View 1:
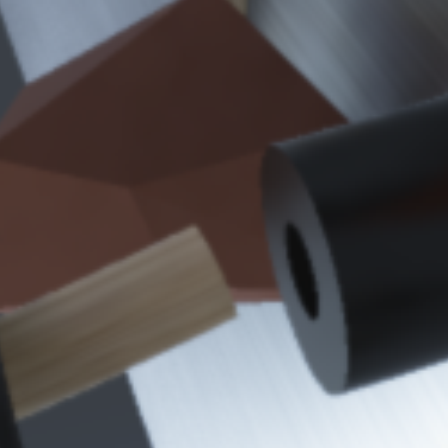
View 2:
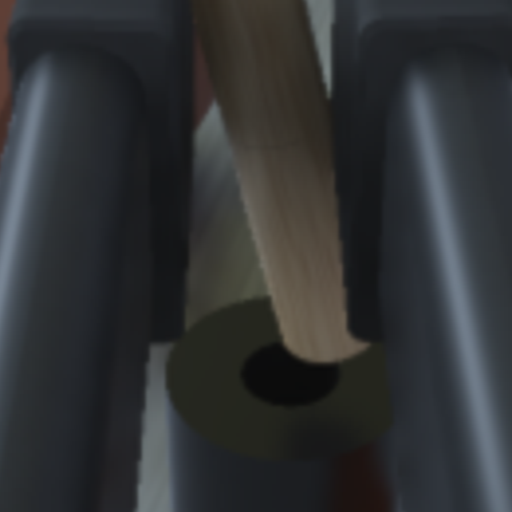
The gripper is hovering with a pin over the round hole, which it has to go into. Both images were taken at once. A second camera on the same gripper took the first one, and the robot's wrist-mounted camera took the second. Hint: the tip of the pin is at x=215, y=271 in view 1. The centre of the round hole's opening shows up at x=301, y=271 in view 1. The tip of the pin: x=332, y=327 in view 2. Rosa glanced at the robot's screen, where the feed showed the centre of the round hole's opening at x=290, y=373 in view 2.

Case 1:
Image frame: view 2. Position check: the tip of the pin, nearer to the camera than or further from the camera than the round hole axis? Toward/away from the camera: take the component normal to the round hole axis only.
nearer

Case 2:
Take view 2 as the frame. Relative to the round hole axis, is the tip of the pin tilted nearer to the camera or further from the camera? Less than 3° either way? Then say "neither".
neither

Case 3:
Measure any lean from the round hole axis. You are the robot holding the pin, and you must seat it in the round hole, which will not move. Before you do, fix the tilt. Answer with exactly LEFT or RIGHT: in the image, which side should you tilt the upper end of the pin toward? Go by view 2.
RIGHT
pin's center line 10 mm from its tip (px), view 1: x=101, y=326
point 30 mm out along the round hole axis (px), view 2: x=295, y=97
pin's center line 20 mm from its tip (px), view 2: x=285, y=146
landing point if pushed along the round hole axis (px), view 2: x=329, y=389
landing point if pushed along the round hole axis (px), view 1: x=304, y=246

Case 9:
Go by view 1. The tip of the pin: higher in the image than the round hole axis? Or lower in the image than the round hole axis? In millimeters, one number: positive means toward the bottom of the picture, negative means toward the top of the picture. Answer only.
-2

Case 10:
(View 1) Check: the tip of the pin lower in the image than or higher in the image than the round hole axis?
higher
